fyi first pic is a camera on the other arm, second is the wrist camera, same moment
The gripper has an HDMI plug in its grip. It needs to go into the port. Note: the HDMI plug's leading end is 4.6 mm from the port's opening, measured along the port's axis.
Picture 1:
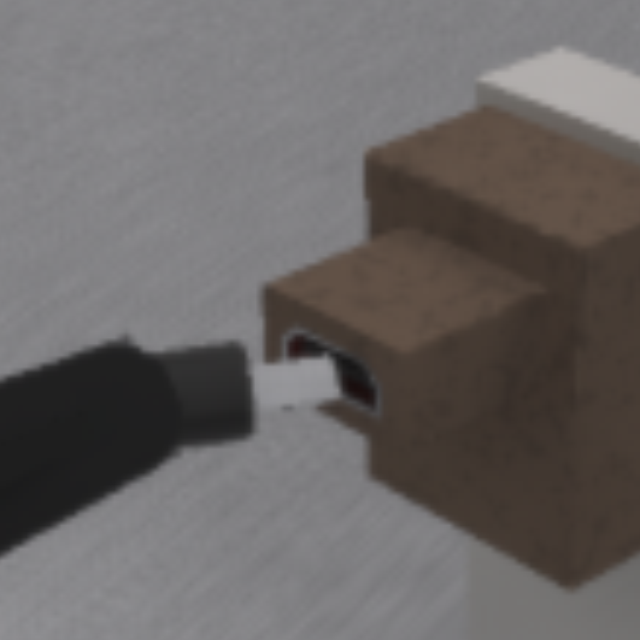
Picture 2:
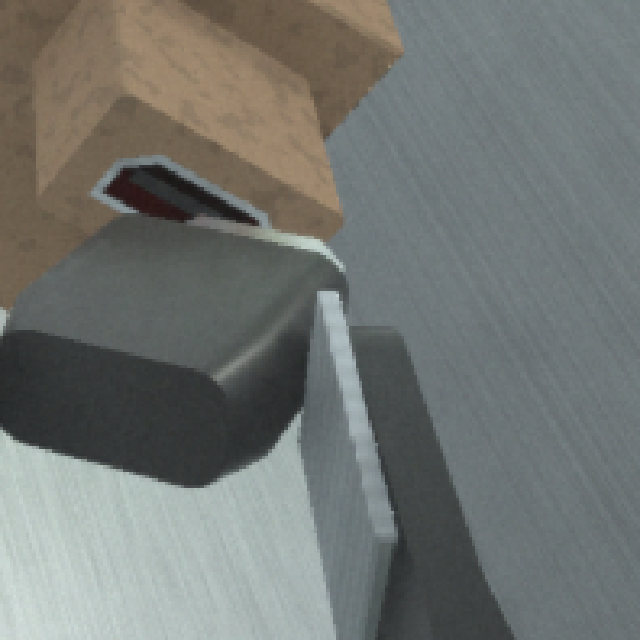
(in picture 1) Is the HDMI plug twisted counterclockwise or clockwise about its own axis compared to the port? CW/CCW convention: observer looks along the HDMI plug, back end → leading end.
Counterclockwise
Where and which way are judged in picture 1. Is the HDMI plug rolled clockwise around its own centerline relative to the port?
No
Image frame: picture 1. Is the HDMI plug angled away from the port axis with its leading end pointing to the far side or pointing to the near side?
Near side
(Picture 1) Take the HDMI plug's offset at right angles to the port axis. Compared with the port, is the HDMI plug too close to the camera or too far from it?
Too close
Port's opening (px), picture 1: [331, 368]
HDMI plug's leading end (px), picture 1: [326, 380]
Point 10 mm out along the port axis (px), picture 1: [259, 400]
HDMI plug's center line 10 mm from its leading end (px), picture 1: [231, 393]
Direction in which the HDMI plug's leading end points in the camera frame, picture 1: [0.98, -0.16, 0.09]
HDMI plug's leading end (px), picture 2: [257, 253]
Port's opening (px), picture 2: [191, 211]
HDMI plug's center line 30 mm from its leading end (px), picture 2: [114, 400]
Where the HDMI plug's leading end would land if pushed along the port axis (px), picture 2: [250, 218]
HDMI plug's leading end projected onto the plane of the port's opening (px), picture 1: [359, 365]
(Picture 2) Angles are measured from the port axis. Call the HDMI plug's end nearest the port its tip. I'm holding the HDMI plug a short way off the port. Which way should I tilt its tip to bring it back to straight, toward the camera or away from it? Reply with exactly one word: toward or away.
toward
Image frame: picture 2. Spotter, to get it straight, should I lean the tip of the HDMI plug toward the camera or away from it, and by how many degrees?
Toward the camera, 21°
